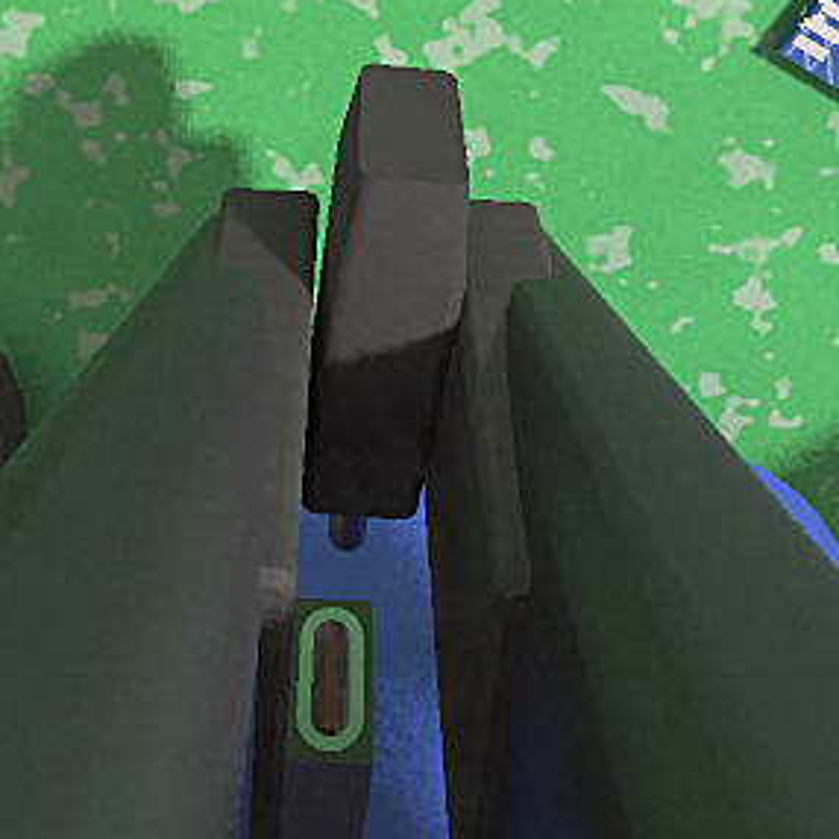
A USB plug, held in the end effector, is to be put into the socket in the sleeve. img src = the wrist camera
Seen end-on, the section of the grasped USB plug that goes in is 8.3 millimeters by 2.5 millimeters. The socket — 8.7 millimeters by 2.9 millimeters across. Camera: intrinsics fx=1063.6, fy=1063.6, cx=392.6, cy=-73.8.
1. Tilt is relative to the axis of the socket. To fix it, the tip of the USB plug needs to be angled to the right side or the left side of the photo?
It needs to be angled to the right side.

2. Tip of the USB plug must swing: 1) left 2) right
2

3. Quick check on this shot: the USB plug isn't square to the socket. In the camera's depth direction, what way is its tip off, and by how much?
Away from the camera, 5°

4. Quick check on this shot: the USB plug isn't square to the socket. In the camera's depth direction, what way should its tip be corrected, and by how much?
Toward the camera, 5°

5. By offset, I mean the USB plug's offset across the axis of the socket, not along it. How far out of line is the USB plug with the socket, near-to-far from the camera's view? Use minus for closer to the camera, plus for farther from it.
+1.0 mm

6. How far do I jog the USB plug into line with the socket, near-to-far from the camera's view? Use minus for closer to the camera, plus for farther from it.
-1.0 mm

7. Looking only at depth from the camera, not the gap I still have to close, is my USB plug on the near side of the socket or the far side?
It's on the far side.
